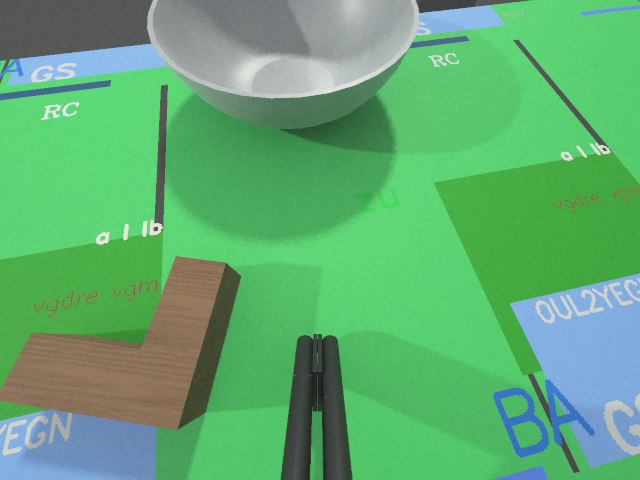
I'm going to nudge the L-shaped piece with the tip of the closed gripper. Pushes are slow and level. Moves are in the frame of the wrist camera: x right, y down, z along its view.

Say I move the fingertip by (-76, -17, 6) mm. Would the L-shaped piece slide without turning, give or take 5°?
No.

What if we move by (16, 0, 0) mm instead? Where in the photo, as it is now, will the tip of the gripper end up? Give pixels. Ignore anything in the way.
(350, 352)

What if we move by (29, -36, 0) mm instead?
(376, 279)

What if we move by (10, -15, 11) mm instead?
(335, 314)
